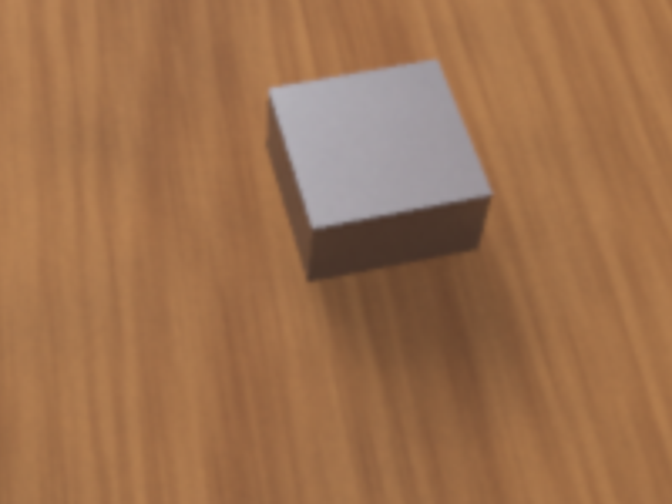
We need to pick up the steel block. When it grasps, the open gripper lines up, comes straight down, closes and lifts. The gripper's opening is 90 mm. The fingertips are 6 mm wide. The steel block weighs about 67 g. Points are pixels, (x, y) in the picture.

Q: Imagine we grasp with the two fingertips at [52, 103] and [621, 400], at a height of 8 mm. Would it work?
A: No.
